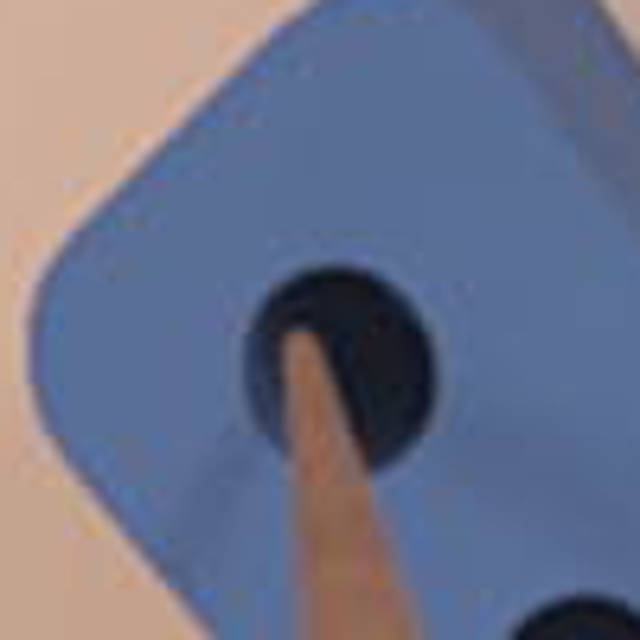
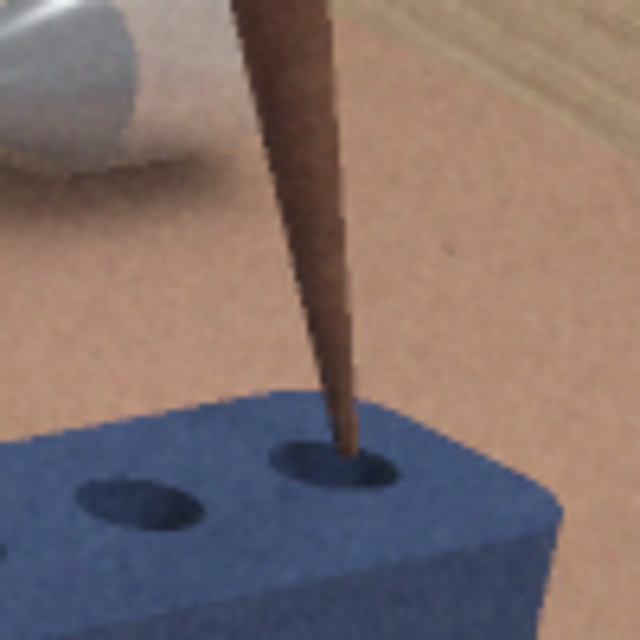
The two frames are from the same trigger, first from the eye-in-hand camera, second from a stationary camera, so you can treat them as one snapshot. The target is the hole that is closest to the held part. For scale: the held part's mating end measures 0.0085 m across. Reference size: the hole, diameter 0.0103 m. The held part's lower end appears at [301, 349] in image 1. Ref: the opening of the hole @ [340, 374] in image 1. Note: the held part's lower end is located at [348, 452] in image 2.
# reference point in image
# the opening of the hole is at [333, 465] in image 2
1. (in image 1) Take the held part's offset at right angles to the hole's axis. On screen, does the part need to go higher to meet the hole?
No
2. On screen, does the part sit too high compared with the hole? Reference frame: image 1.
Yes
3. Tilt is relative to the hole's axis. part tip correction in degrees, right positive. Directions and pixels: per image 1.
12.9
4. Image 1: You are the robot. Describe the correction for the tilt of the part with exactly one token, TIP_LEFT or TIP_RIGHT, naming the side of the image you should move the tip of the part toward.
TIP_RIGHT
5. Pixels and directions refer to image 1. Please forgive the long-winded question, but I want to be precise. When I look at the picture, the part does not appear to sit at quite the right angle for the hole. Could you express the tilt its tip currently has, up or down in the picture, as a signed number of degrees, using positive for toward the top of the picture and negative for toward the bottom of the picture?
+17.2°
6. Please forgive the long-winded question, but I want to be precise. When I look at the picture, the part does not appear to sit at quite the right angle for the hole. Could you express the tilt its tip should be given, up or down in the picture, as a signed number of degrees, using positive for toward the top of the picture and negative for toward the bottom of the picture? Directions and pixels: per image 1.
-17.2°
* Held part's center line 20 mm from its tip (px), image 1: [341, 546]
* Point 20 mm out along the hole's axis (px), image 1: [279, 441]
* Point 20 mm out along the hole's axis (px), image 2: [379, 230]
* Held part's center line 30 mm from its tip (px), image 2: [301, 138]
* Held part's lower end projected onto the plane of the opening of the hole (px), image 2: [347, 458]
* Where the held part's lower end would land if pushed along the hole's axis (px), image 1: [302, 348]
